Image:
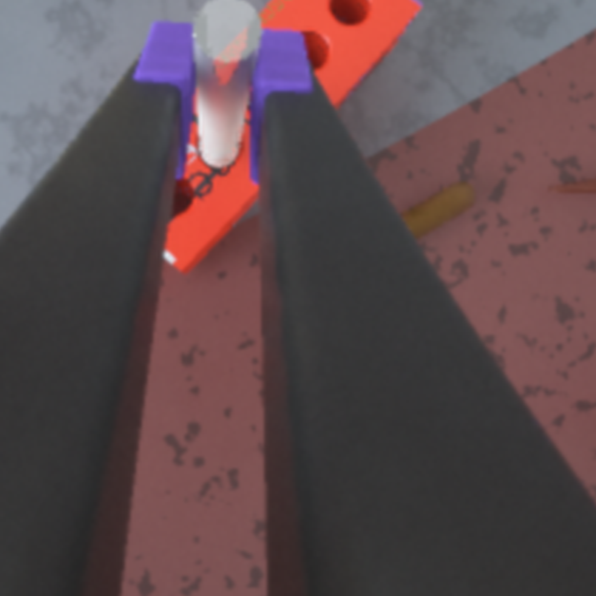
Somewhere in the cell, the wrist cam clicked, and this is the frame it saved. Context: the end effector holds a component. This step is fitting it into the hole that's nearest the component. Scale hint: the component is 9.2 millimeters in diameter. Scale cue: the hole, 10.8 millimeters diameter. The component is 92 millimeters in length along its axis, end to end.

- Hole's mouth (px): (218, 145)
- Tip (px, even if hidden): (219, 148)
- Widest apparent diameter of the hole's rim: 44 px
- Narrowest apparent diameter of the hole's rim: 43 px
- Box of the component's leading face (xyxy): [202, 132, 236, 165]
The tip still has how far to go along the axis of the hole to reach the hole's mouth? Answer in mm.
Unclear when looking along the axis: probably 0 to 6 mm. A side view would settle it.
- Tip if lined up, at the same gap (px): (219, 143)
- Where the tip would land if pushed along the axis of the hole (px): (219, 150)
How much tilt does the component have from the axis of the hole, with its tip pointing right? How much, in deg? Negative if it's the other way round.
0
